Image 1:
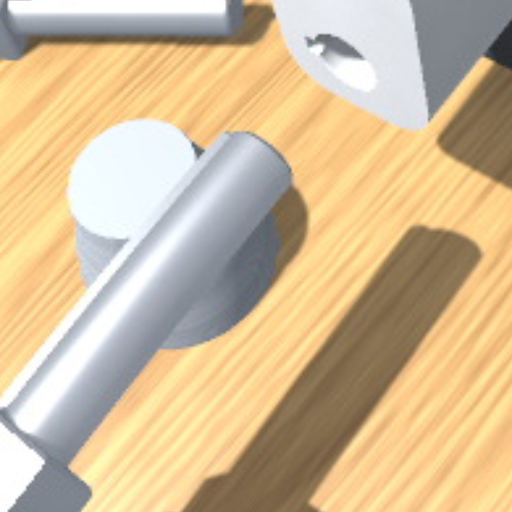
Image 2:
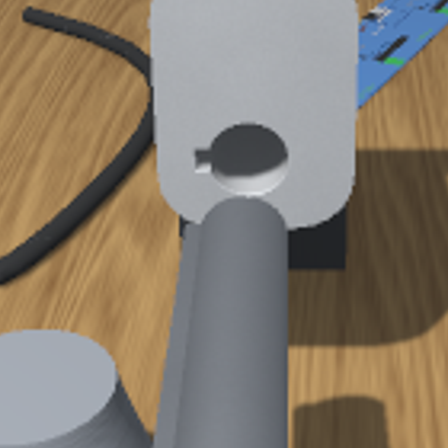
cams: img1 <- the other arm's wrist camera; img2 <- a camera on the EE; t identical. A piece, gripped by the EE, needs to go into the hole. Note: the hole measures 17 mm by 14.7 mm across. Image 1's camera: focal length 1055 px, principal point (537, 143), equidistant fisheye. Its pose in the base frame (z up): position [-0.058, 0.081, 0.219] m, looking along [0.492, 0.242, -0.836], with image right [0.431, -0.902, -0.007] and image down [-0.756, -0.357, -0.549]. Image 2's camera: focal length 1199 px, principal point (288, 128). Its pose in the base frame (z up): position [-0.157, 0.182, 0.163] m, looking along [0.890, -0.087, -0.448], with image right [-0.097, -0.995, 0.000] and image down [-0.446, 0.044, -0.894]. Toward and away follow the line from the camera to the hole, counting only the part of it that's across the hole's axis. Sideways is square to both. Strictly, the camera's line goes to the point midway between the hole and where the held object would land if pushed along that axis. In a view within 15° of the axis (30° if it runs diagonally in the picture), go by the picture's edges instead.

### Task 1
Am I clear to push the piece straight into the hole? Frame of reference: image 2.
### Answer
Yes. It's lined up and straight, so slide it straight in.
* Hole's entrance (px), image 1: (345, 62)
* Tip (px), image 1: (265, 154)
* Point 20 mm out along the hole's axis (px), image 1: (282, 135)
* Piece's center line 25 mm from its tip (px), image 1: (181, 255)
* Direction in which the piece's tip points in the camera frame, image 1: [0.52, -0.72, 0.47]
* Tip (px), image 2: (244, 231)
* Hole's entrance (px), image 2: (248, 160)
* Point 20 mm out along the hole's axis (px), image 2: (244, 215)
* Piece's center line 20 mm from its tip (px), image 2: (239, 300)
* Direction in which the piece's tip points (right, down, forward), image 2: [0.00, -0.45, 0.89]
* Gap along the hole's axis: 25.0 mm
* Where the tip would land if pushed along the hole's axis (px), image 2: (248, 160)
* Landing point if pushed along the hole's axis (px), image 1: (345, 62)
